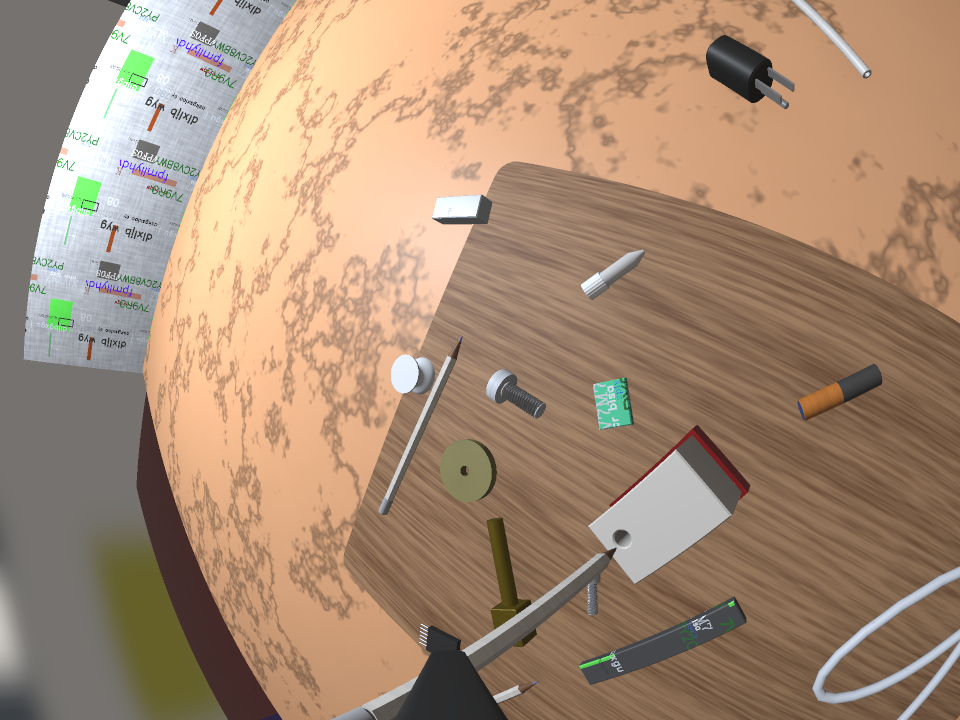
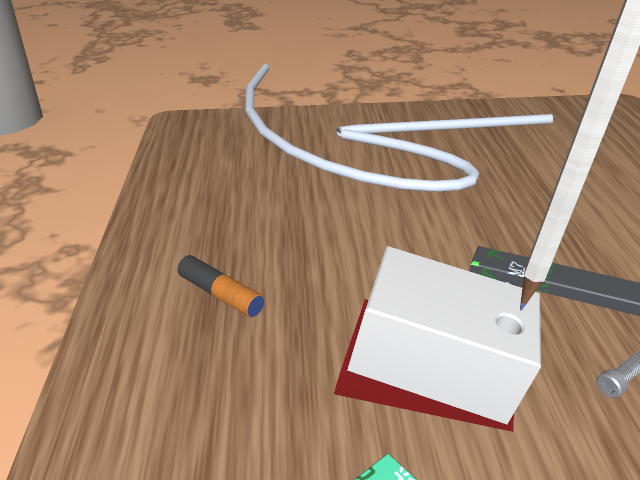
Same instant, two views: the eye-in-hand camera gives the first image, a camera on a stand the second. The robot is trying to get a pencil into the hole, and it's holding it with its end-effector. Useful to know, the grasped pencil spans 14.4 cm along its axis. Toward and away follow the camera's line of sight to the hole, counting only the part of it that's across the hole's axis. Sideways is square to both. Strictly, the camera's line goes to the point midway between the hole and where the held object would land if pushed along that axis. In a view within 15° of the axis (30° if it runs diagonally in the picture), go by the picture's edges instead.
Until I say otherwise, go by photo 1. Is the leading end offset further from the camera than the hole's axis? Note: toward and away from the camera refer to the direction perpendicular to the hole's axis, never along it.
Yes
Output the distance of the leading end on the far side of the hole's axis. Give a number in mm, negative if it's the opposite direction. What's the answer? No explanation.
+1.6
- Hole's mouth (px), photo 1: [622, 539]
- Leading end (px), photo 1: [616, 548]
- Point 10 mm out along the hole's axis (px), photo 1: [612, 548]
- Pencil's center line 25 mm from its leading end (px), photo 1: [592, 569]
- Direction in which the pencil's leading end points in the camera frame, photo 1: [0.63, 0.05, 0.77]
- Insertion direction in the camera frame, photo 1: [0.66, -0.03, 0.75]
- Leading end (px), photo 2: [520, 309]
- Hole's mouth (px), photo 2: [509, 323]
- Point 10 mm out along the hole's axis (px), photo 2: [520, 301]
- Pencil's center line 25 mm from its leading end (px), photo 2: [544, 250]
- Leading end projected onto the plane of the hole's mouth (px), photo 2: [514, 322]
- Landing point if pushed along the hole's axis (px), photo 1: [621, 542]
